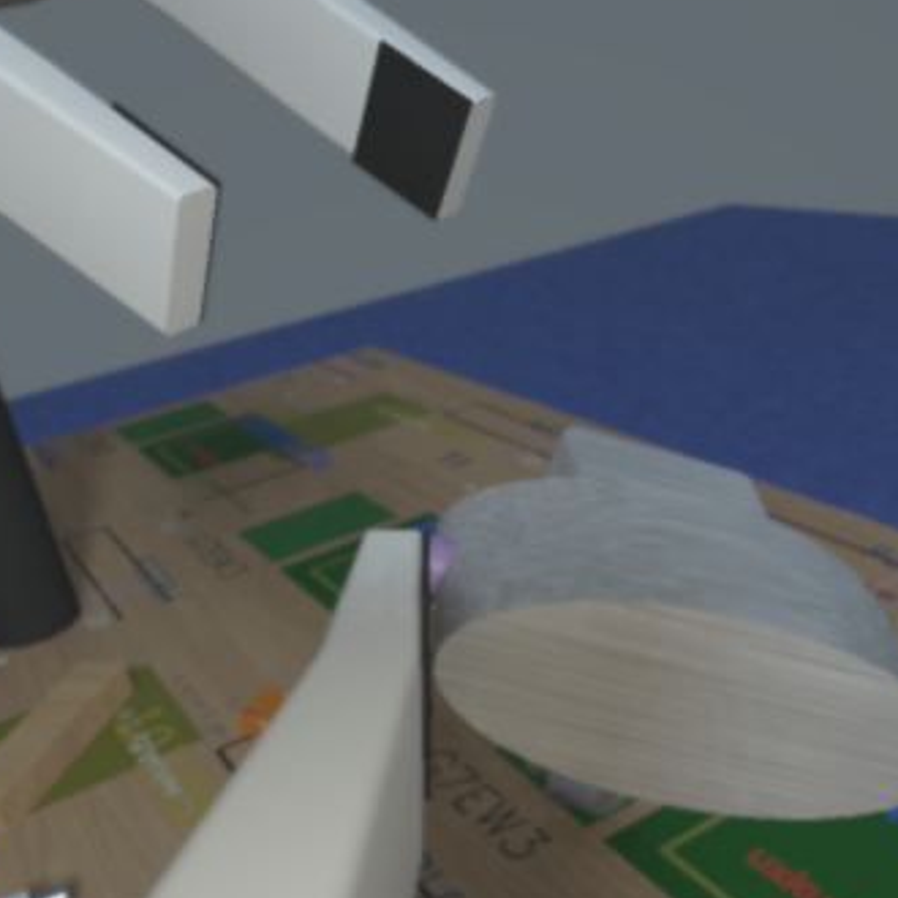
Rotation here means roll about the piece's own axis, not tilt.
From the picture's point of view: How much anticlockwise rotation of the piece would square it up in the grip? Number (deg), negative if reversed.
17
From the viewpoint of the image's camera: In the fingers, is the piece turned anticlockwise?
No
